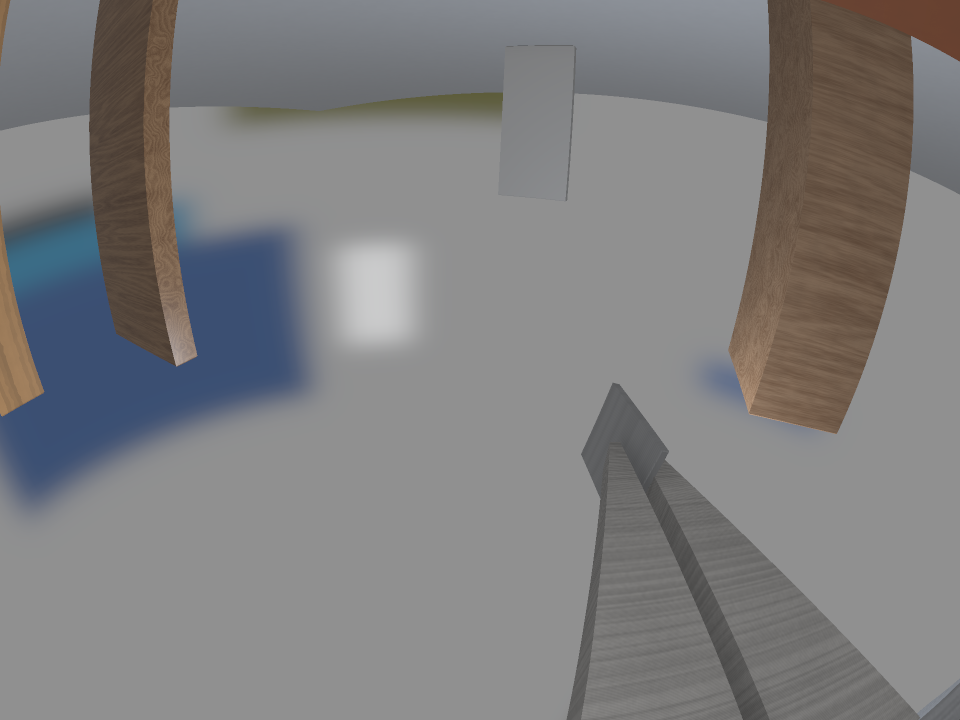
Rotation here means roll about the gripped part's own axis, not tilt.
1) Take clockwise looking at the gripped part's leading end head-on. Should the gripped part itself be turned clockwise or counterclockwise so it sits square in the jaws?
clockwise
